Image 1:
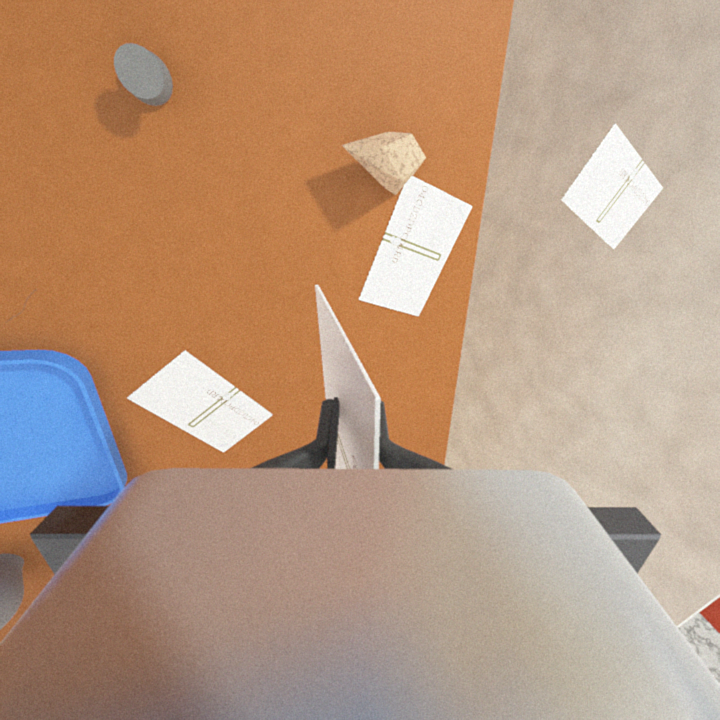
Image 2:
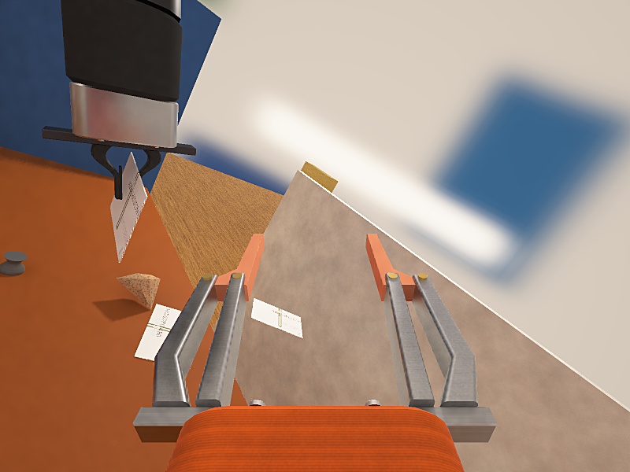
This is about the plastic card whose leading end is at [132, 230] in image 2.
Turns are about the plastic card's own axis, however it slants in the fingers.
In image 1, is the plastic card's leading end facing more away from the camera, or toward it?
Away

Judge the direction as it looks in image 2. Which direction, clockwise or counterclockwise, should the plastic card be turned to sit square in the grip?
Counterclockwise
